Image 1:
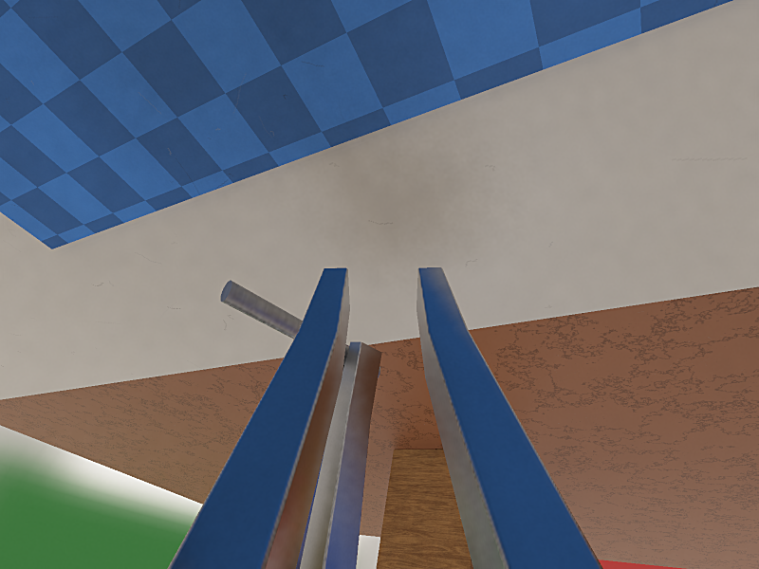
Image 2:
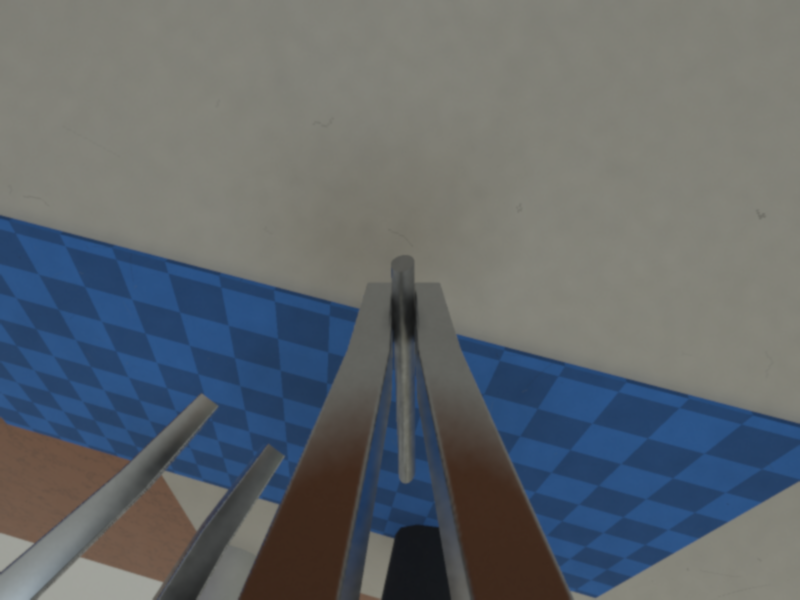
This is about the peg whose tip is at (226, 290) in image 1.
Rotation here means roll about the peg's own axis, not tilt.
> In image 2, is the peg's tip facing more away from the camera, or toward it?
away
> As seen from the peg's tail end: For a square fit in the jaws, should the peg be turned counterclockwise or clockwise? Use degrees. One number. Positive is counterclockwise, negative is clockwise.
13
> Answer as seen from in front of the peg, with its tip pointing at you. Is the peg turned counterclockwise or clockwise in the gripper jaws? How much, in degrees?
counterclockwise, 13 degrees
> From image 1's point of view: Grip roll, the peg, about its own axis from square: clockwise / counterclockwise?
counterclockwise
